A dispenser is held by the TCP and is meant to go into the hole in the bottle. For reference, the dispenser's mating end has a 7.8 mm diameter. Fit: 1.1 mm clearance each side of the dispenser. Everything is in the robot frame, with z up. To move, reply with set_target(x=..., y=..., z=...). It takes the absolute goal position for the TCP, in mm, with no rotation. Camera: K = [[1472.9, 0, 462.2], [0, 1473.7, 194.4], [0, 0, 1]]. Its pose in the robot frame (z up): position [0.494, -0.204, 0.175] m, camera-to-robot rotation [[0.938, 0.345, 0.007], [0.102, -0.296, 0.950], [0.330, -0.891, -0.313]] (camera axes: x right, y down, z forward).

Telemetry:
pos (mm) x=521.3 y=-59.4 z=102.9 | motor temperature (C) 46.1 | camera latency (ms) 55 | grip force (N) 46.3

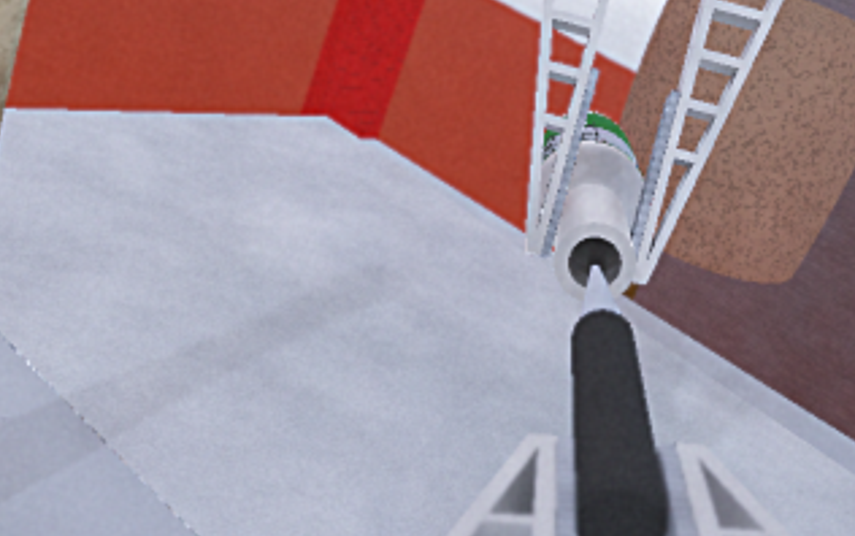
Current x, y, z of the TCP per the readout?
x=521.3 y=-59.4 z=102.9
